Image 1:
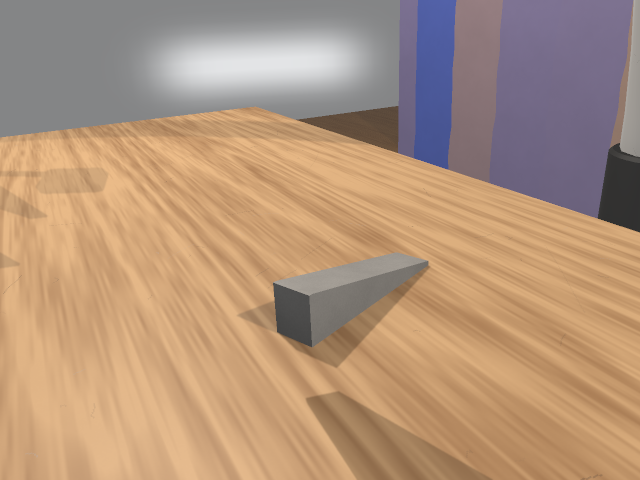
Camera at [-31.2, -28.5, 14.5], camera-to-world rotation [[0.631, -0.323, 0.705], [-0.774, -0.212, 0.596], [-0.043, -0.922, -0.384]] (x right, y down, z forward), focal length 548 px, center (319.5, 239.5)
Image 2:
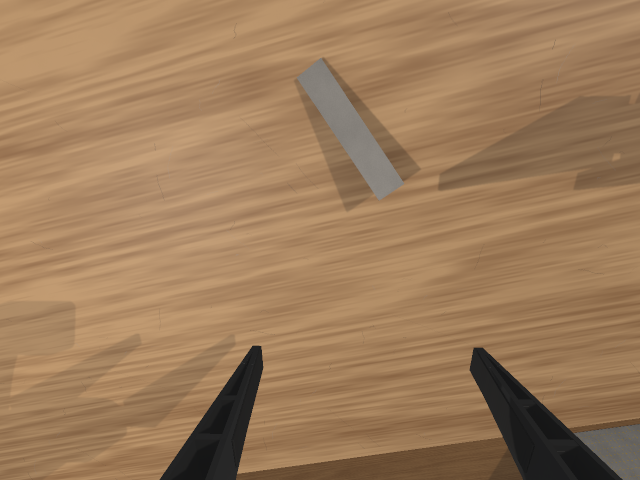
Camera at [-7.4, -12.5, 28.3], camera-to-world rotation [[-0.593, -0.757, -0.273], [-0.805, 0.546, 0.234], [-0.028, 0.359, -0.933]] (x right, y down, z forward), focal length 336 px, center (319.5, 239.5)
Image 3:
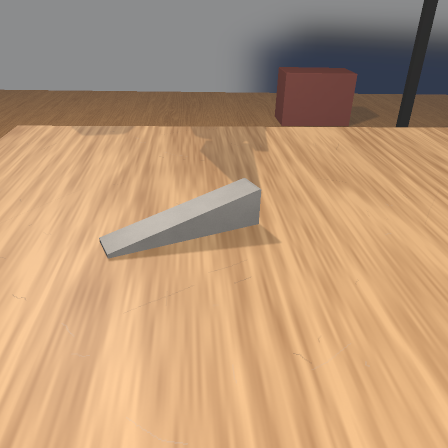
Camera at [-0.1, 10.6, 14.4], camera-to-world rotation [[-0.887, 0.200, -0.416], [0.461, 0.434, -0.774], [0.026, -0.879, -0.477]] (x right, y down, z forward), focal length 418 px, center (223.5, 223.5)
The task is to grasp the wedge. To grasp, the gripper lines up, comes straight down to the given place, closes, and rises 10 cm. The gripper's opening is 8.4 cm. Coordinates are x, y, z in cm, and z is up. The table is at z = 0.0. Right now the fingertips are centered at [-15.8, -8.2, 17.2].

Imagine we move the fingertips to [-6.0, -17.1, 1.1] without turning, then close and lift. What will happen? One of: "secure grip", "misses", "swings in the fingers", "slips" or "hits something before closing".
misses

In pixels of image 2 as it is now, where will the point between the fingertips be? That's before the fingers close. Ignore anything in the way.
[371, 51]

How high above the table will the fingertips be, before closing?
1.1 cm

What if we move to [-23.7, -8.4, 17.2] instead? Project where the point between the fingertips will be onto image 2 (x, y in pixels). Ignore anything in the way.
[463, 467]

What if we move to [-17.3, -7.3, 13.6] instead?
[361, 337]
